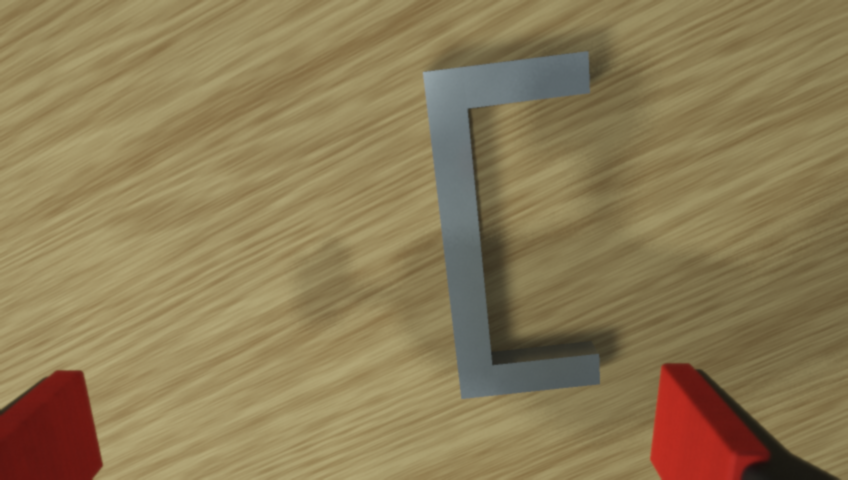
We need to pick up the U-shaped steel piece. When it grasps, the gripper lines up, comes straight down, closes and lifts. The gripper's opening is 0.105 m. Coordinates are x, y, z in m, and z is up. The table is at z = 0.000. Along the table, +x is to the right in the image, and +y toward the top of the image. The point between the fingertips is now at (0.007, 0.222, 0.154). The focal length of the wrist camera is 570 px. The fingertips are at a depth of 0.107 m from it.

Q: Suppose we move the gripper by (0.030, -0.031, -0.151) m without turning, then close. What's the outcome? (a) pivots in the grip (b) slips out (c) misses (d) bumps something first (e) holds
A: e

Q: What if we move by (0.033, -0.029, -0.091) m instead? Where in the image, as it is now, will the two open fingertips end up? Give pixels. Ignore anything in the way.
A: (343, 336) and (639, 332)

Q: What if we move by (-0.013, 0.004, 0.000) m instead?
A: (23, 399) and (588, 393)

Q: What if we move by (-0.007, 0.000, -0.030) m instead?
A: (135, 344) and (577, 339)
